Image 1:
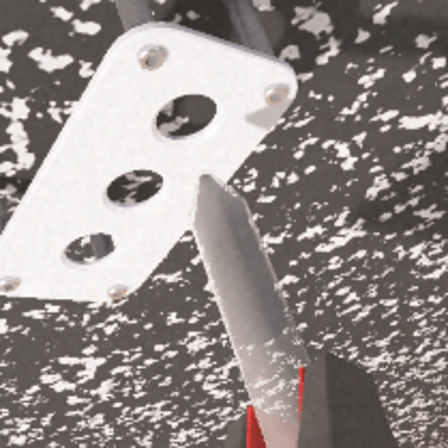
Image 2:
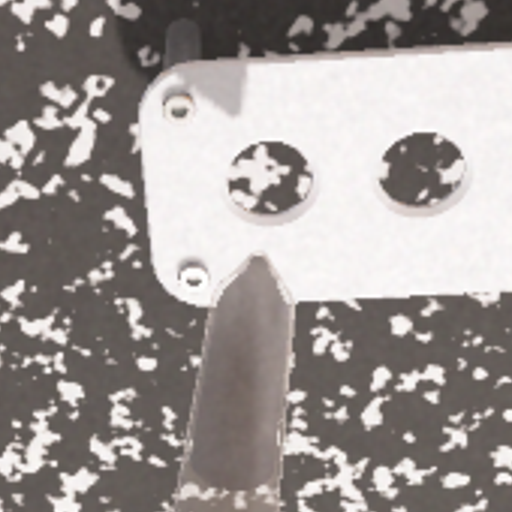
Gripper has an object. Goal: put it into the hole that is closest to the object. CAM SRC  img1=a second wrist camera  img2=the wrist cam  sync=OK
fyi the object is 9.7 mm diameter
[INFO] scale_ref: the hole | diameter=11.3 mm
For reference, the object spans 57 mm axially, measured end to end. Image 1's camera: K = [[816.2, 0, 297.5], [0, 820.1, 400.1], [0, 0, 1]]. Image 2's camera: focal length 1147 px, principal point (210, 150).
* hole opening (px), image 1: (188, 121)
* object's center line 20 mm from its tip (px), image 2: (243, 374)
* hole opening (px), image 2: (270, 182)
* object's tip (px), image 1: (204, 175)
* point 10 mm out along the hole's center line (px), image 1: (204, 167)
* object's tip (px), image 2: (259, 258)
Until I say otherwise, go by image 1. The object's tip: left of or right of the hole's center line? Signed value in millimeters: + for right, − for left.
-1
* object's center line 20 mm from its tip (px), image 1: (237, 265)
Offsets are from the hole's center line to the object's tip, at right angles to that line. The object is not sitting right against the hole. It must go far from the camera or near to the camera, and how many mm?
Far from the camera, by 3 mm.
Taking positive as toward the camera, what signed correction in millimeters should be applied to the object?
-3 mm
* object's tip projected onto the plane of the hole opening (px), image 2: (255, 202)
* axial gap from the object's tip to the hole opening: 14 mm
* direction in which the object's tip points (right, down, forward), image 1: [-0.31, -0.82, 0.47]
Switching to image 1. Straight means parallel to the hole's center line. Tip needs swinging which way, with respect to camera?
Toward the camera.
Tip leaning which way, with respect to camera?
Away from the camera.
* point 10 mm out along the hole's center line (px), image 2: (273, 220)
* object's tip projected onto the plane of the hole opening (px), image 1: (180, 109)
